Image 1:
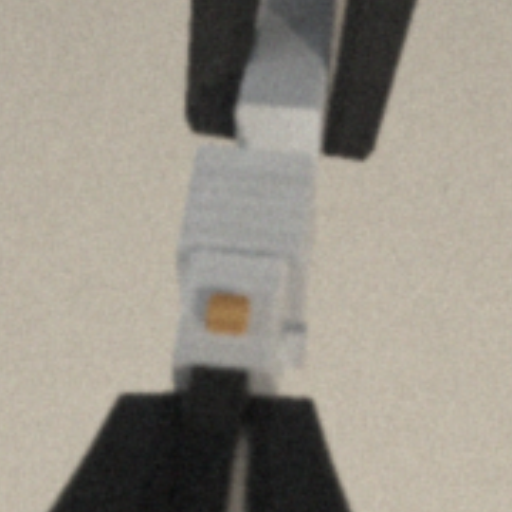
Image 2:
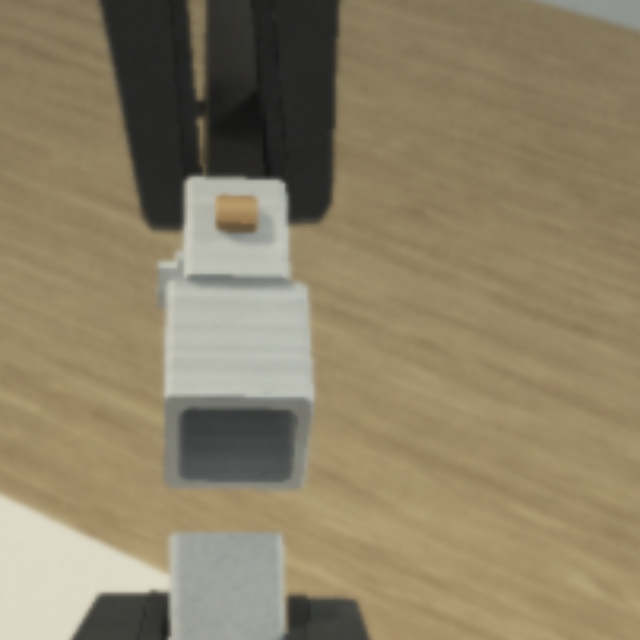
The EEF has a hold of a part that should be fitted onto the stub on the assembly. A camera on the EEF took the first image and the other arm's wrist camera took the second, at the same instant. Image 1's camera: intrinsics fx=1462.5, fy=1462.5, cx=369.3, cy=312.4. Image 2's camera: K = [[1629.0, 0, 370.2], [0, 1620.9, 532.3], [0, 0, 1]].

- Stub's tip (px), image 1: (277, 143)
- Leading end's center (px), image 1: (258, 186)
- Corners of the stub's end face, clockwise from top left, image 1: (236, 103), (321, 110), (317, 181), (235, 174)
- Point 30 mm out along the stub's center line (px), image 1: (253, 271)
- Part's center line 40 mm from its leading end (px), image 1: (215, 453)
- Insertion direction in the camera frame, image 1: [0.05, -0.62, 0.78]
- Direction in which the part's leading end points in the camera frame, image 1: [0.08, -0.83, 0.55]
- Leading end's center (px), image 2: (237, 446)
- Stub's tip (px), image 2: (225, 549)
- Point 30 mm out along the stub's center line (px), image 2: (221, 294)
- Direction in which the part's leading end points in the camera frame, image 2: [0.06, 0.80, -0.59]
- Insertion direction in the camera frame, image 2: [0.04, 0.95, -0.31]
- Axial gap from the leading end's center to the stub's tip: 11.7 mm
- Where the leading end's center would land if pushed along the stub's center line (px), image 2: (238, 548)
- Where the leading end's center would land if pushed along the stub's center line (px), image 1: (267, 139)

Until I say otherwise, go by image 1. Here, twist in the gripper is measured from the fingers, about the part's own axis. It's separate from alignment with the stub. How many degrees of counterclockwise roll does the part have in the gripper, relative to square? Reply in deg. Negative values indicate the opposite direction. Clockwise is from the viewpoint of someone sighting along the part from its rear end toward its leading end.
1.7

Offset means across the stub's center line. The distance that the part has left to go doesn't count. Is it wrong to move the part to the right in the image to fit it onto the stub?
No

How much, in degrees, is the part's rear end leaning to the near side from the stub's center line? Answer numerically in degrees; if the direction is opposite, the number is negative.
-18.3

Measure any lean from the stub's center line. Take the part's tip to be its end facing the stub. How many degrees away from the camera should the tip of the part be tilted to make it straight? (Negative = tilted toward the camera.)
18.3°
